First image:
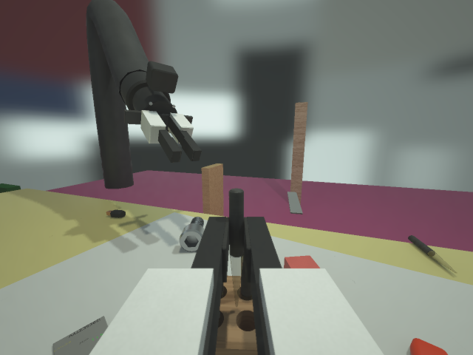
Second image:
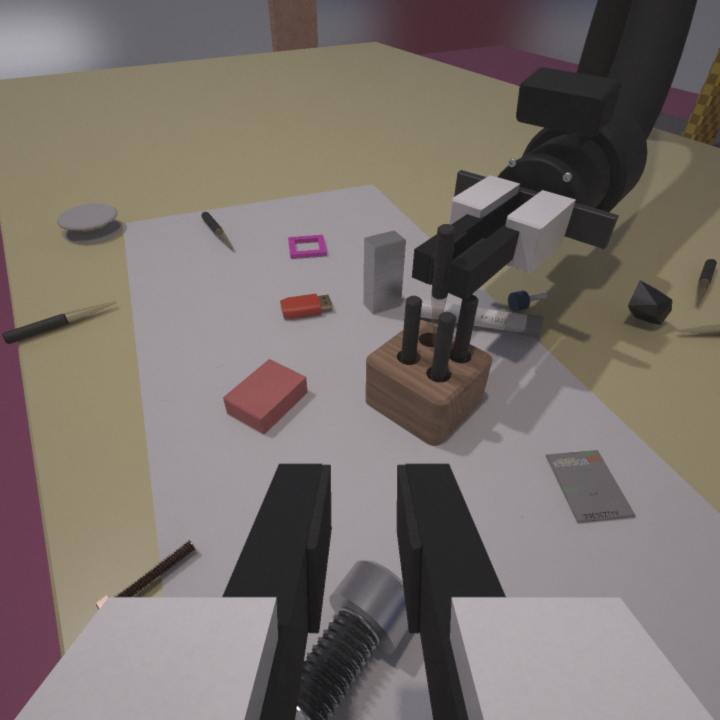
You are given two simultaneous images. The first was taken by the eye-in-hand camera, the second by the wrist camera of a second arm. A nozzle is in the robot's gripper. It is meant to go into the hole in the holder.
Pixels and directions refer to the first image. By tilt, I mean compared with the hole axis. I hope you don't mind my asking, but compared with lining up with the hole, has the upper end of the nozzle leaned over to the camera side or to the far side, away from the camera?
Far side
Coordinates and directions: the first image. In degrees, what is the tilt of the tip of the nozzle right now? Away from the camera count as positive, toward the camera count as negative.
-3°
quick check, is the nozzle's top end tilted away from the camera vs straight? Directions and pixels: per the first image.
yes
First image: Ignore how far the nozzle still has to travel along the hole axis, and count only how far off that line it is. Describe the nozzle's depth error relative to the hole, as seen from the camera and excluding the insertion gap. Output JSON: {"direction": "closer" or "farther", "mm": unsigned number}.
{"direction": "farther", "mm": 6}
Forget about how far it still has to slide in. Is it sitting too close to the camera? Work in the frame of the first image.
No
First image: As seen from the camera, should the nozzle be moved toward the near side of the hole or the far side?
near
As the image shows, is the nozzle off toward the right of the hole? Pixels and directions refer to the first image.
No
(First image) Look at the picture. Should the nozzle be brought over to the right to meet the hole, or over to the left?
right
